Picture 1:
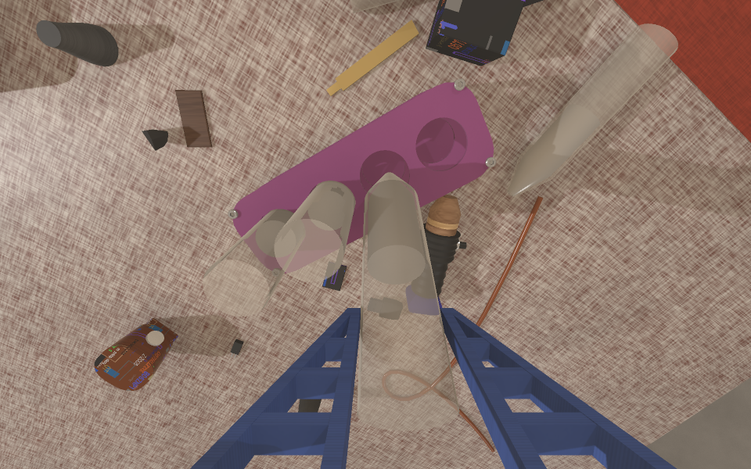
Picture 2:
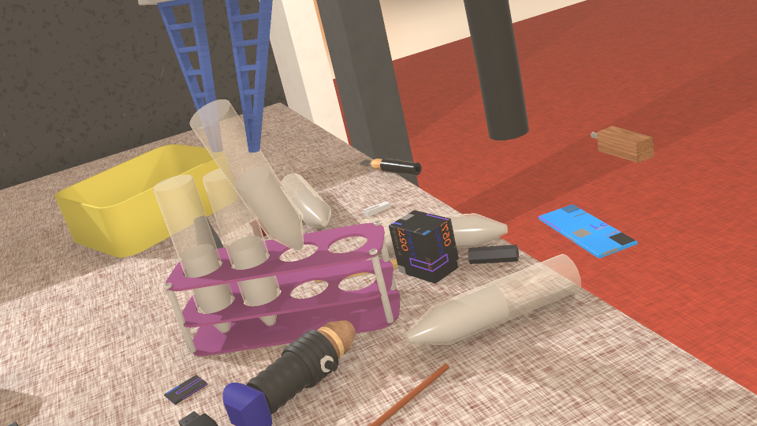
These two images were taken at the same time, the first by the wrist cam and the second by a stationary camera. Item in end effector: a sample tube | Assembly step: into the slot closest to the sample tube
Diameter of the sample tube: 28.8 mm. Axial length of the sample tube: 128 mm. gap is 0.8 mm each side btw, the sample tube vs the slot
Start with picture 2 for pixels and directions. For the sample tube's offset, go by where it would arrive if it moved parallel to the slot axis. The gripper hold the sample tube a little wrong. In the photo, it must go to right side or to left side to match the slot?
Left side
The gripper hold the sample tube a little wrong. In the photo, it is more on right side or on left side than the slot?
Right side
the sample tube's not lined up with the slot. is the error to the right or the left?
to the right
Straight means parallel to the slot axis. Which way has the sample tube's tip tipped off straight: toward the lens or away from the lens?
Away from the lens, by 15°.
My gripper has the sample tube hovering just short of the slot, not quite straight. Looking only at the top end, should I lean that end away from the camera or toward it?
Away from the camera.
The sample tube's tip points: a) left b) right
b
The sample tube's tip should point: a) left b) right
a
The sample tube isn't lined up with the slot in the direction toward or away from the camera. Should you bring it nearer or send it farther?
Farther
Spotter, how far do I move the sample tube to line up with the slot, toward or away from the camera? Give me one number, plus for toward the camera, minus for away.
-2 mm
